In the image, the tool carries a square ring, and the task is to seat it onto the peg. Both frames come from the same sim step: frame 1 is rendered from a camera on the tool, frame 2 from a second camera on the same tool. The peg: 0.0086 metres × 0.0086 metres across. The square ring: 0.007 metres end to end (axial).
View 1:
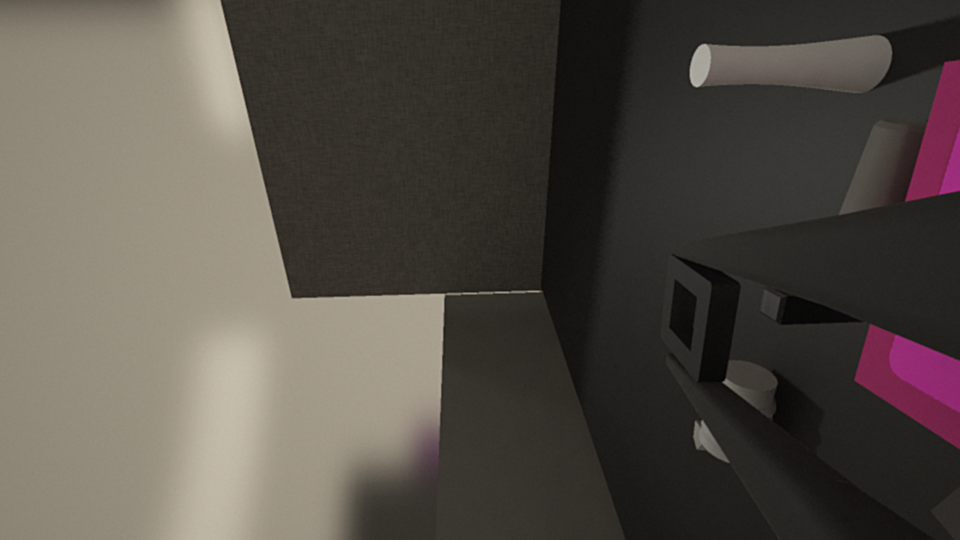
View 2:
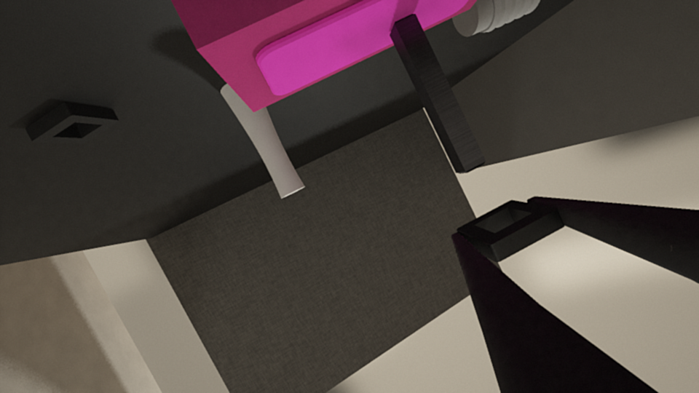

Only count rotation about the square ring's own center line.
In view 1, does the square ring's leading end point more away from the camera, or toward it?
away

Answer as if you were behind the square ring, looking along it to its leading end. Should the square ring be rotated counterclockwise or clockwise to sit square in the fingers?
counterclockwise
